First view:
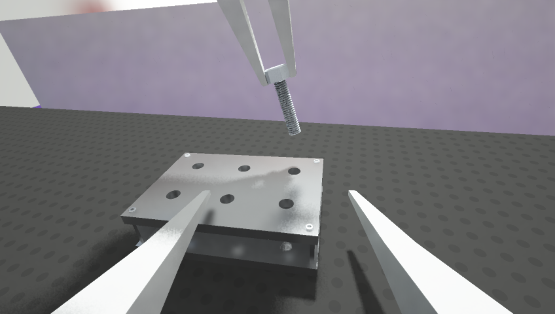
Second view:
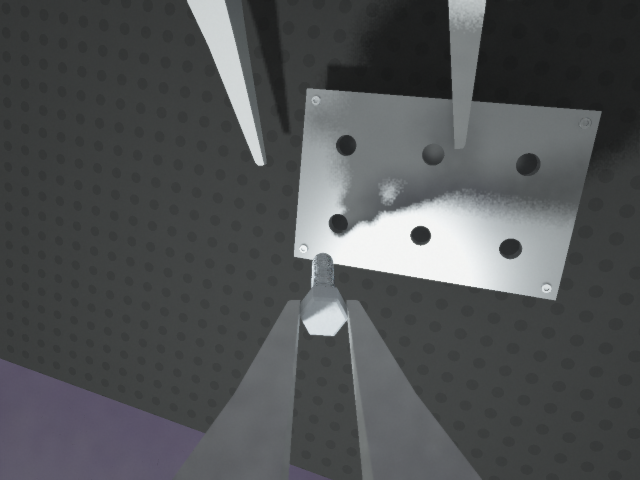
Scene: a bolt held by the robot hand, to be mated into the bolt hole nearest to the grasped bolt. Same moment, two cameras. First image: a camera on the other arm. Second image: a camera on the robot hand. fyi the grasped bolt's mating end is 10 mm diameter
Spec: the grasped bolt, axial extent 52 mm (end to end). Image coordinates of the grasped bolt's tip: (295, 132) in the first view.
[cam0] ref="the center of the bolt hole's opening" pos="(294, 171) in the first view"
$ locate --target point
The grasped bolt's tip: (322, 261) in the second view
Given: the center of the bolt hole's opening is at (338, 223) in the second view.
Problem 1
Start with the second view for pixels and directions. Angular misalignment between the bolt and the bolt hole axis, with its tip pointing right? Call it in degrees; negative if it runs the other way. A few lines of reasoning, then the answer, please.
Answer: Tip at (322, 261)
50 mm back along its center line: (323, 314)
If it were straight, that would be at (288, 299)
The difference has a component of 33.4 px right
At about 2.62 px/mm, that's 33.4 / 2.62 = 12.7 mm
Its rear end leans asin(12.7 / 50) = 15° that way, so its tip points left
Final answer: -15

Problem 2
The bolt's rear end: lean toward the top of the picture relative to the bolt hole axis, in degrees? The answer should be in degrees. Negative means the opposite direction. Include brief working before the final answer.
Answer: Tip at (322, 261)
50 mm back along its center line: (323, 314)
If it were straight, that would be at (288, 299)
The difference has a component of 13.9 px toward the bottom of the picture
At about 2.55 px/mm, that's 13.9 / 2.55 = 5.5 mm
Its rear end leans asin(5.5 / 50) = 6° that way, so its tip points toward the top of the picture
Final answer: -6

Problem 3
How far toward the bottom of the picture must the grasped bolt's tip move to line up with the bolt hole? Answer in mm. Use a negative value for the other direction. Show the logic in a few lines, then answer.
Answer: Tip at (322, 261), bolt hole at (338, 223)
Gap along the axis ≈ 28.3 mm
Pushed straight in, it lands at (336, 247)
Its miss has a component of 23.7 px toward the bottom of the picture
Scale that way ≈ 1.85 px/mm
Offset = 23.7 / 1.85 = 12.8 mm
Final answer: -12.8

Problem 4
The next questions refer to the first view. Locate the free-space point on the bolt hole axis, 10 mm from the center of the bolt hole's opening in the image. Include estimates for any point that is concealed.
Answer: (293, 160)

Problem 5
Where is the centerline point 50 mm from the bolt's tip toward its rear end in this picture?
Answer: (276, 70)

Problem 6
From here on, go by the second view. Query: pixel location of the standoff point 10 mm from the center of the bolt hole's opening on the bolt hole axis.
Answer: (333, 227)

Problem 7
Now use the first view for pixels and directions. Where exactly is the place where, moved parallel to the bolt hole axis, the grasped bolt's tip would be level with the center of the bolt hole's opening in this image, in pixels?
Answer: (295, 162)

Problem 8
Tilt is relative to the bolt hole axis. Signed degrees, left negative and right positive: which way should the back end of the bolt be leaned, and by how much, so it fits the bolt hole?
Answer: +14°

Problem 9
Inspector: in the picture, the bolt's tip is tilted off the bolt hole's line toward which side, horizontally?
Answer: Right
